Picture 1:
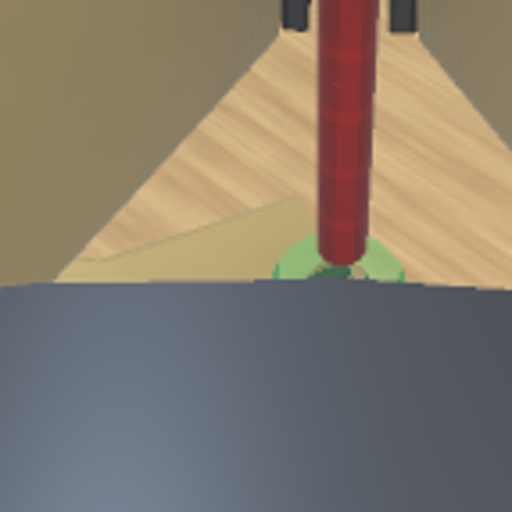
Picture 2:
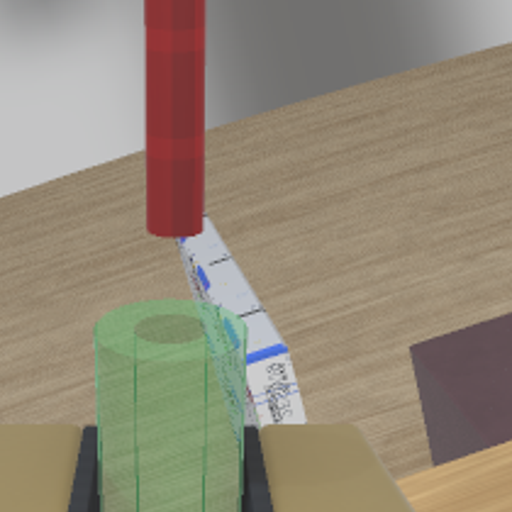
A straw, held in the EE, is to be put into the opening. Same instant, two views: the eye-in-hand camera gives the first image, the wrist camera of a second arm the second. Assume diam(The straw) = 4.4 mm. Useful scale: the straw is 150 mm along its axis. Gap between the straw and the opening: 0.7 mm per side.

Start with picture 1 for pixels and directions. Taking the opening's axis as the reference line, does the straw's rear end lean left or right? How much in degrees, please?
0 deg

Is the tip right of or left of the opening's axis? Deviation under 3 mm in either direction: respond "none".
none

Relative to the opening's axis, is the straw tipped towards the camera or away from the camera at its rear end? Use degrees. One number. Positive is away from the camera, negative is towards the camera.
0
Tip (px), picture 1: [341, 244]
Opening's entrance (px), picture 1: [338, 286]
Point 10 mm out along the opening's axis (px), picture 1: [339, 232]
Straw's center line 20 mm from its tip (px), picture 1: [345, 118]
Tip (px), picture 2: [175, 228]
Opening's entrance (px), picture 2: [170, 328]
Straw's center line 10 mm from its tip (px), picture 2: [175, 102]
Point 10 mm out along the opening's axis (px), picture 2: [170, 209]
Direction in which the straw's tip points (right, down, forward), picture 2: [0.00, 0.87, 0.50]
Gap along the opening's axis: 8.4 mm
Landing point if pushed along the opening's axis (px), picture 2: [174, 328]
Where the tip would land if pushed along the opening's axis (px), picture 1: [340, 289]
